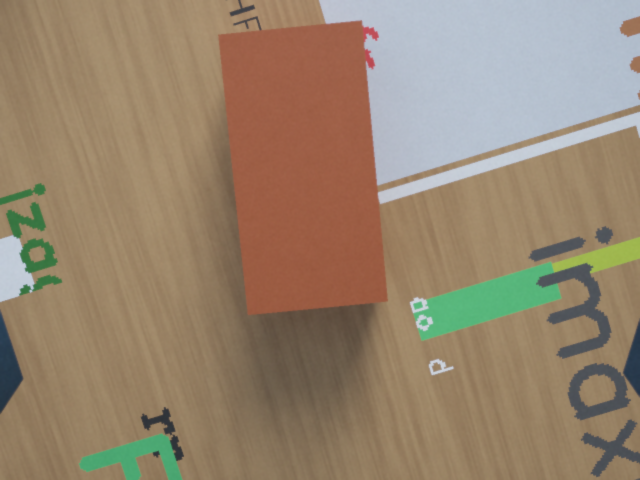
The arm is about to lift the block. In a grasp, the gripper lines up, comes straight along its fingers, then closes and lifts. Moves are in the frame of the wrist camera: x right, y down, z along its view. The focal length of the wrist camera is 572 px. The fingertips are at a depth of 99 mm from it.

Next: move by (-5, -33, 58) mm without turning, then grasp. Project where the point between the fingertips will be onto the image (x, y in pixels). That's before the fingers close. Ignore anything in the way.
(304, 180)

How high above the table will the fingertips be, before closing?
14 mm

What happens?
It's held firmly, and lifts cleanly.

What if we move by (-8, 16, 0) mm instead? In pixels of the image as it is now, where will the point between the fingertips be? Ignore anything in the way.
(273, 431)
